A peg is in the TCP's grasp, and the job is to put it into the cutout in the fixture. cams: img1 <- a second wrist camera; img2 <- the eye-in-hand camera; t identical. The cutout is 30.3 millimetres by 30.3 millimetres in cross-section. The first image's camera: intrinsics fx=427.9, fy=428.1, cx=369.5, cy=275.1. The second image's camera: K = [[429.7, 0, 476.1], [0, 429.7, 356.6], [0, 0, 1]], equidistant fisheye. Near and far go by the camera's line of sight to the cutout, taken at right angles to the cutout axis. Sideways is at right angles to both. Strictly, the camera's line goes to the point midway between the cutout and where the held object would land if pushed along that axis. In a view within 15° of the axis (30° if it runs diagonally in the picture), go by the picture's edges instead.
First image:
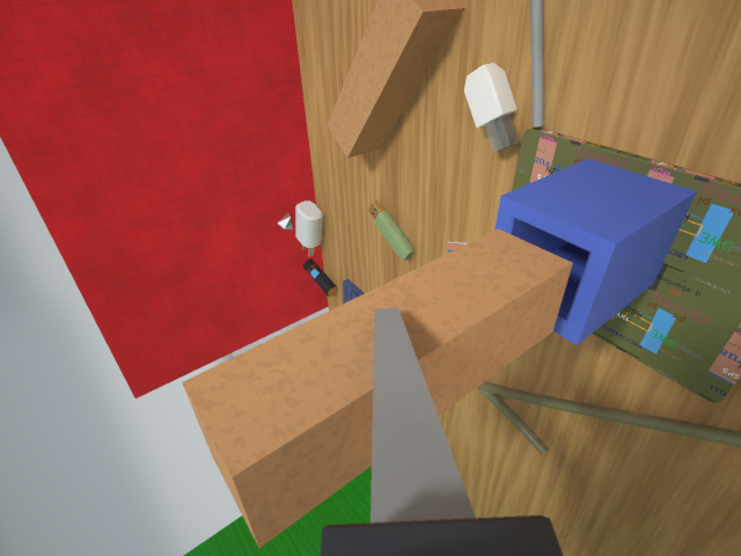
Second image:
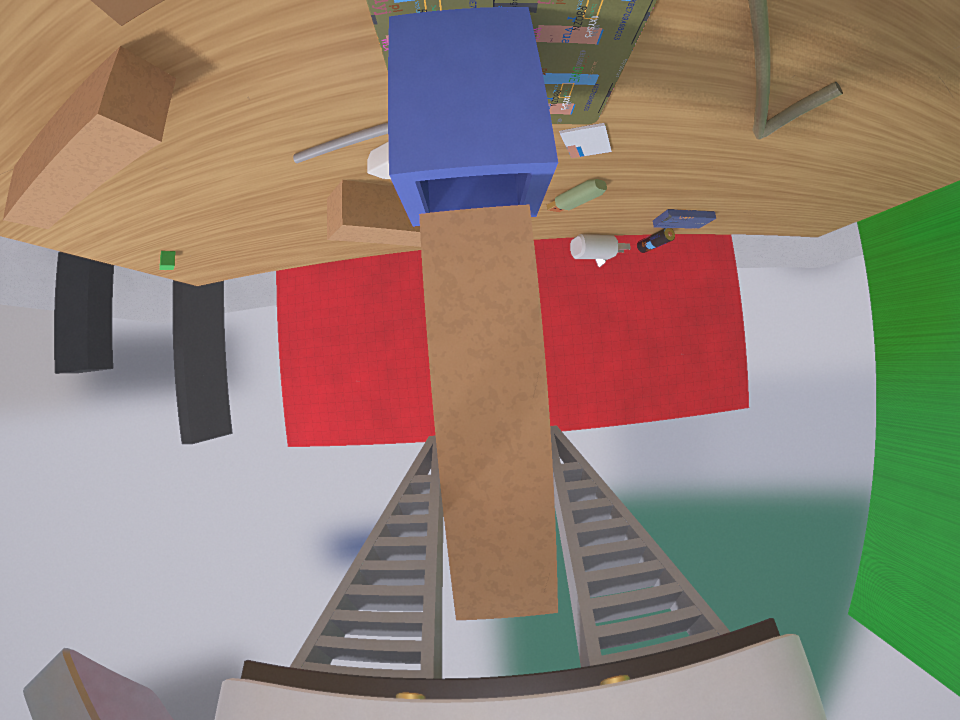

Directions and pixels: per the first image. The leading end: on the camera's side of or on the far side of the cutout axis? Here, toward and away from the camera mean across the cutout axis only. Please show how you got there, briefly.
The first image: leading end at (525, 279), cutout at (538, 270)
The second image: leading end at (475, 225), cutout at (474, 197)
Let g be the gap along the axis, d the offset away from the first image's camera, and s the offset downward in the first image
s ≈ 0.5 mm
In the first image it looks 5.7 mm out along the axis: 0.66 g + 0.75 d = 5.7
In the second image it looks 8.5 mm out along the axis: 0.93 g + 0.22 d - 0.3 s = 8.5
Solving: g = 9.5 mm, d = -0.7 mm
Final answer: Camera's side
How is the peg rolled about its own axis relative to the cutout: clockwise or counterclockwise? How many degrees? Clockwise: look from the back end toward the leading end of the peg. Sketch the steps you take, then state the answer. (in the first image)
Across its leading end, its midline runs from (492, 262) to (562, 299)
Matched to the cutout, that would run from (492, 261) to (562, 300)
So it's rolled about 1° counterclockwise
Final answer: Counterclockwise, 1°
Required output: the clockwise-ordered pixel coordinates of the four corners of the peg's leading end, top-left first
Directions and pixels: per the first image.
(498, 228), (573, 262), (552, 331), (487, 293)
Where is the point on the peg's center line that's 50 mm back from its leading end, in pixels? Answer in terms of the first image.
(425, 340)
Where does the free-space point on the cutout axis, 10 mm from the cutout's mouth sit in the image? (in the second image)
(477, 227)
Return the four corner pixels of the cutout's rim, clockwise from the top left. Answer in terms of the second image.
(419, 182), (529, 174), (518, 211), (430, 218)
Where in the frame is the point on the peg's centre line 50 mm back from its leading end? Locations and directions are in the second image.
(489, 393)
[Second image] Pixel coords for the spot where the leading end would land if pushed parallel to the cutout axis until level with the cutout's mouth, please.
(473, 196)
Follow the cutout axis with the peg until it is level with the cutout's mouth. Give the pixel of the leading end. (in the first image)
(541, 270)
